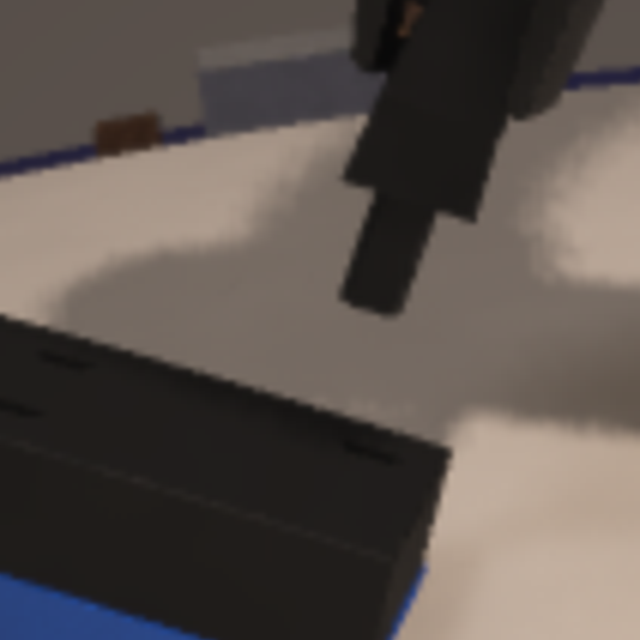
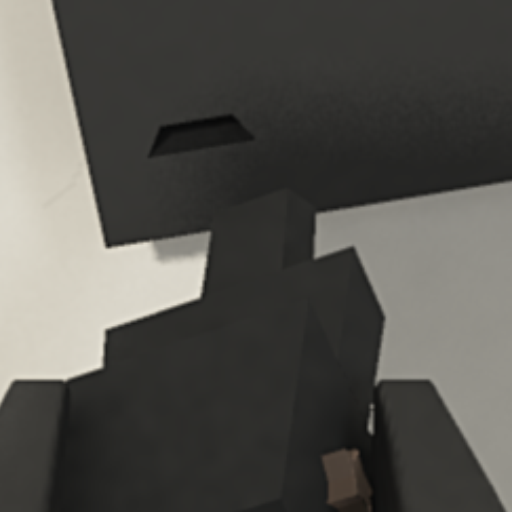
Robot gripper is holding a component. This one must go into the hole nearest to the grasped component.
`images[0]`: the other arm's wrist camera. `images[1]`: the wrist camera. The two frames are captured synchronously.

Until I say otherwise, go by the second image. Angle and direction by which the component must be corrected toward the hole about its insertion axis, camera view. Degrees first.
13° clockwise

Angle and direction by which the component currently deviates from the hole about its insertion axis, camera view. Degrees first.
13° counterclockwise

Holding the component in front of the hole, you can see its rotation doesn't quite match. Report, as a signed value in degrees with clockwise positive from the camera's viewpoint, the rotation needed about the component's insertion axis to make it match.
+13 degrees

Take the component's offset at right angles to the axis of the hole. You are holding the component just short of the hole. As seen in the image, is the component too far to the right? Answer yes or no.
Yes

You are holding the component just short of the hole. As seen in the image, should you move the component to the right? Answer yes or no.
No

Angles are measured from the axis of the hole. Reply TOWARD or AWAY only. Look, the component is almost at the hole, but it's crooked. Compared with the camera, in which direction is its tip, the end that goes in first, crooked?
TOWARD

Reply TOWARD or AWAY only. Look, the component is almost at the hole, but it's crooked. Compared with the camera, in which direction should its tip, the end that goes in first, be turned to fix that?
AWAY

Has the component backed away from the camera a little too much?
No

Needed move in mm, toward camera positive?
-1.3 mm

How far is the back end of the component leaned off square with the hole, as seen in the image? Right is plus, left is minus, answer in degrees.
-4°
